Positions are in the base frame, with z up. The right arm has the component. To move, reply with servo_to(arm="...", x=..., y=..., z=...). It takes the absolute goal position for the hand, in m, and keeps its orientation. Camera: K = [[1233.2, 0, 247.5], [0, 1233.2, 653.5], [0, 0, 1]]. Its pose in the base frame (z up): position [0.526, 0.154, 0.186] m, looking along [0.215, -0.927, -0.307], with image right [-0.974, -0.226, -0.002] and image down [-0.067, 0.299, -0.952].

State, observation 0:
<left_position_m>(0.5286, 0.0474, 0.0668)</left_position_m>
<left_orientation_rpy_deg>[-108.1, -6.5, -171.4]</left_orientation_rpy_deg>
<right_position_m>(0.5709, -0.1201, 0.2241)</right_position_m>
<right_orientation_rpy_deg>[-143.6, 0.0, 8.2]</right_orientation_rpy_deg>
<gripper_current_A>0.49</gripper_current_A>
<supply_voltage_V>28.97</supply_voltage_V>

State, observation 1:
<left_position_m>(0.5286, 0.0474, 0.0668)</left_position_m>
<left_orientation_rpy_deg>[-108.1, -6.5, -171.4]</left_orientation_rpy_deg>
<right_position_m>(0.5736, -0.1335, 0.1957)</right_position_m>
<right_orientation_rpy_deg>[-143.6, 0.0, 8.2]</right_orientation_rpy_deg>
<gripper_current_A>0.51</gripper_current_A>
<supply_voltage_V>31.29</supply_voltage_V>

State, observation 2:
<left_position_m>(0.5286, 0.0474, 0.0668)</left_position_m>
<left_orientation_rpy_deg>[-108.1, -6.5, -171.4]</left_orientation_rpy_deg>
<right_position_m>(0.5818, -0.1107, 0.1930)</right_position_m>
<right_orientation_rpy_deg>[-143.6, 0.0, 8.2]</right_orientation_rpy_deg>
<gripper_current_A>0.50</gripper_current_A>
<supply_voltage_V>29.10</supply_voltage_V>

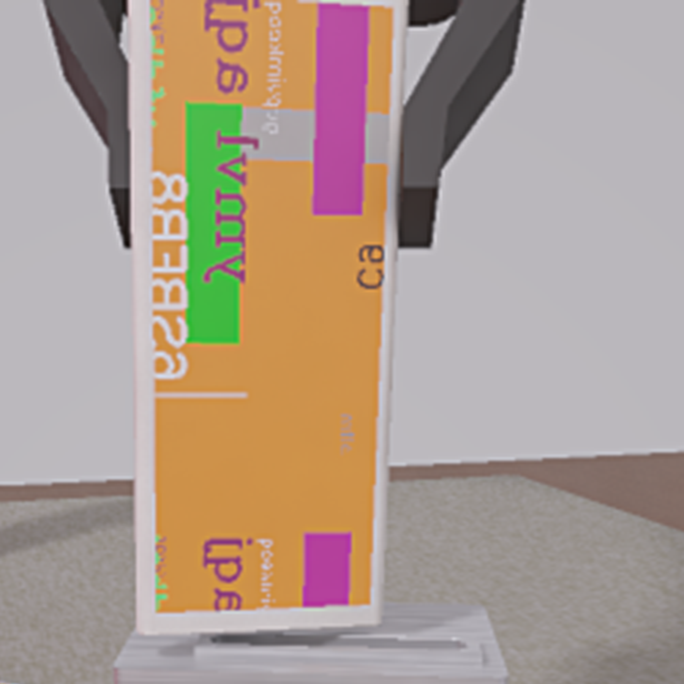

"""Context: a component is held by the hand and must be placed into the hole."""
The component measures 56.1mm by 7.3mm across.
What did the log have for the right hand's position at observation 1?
(0.5736, -0.1335, 0.1957)
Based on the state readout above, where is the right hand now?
(0.5818, -0.1107, 0.1930)
